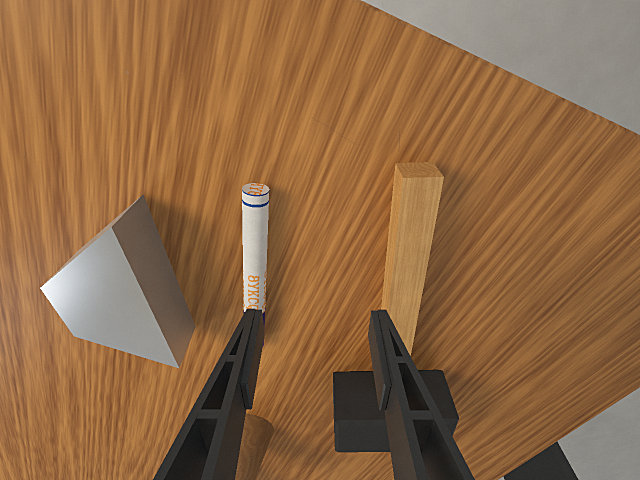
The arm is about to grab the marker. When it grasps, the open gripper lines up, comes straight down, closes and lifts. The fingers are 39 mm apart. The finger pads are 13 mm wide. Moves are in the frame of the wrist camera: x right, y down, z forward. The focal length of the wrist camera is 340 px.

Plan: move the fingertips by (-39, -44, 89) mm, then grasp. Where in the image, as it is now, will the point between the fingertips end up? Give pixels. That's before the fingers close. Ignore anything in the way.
(255, 217)

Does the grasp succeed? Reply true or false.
true

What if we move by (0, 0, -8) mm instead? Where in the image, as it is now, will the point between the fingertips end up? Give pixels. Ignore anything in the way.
(316, 327)

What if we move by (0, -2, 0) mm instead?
(316, 315)
